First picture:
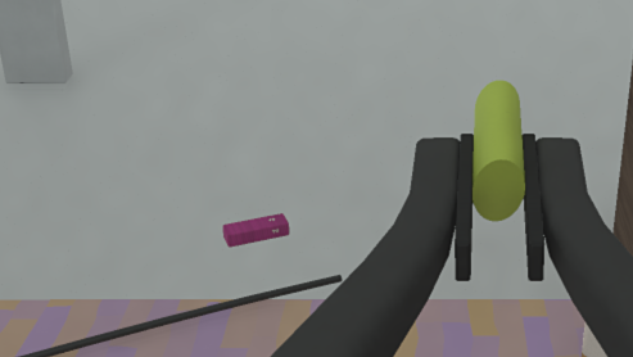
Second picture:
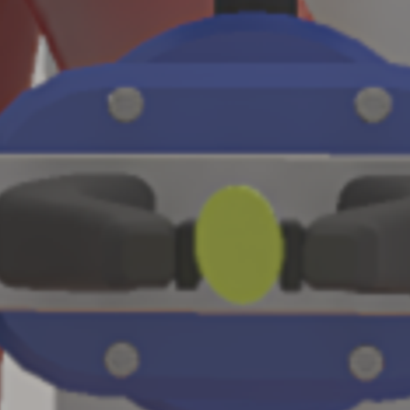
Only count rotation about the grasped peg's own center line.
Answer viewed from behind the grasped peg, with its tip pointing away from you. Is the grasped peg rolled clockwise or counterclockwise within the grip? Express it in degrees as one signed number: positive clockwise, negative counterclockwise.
10
